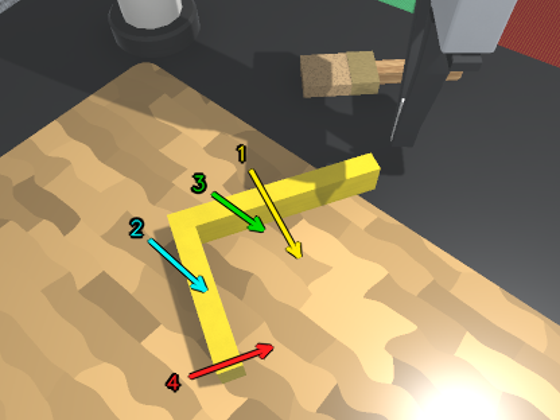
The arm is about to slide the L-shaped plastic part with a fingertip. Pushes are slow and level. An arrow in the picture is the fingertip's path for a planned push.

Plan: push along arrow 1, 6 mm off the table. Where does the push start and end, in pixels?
From (251, 171) to (298, 255)

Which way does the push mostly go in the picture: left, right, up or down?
down

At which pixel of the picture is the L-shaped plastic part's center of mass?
(251, 238)

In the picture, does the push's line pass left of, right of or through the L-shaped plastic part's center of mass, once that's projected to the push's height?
Right of it

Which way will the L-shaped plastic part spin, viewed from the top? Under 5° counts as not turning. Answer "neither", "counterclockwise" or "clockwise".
clockwise
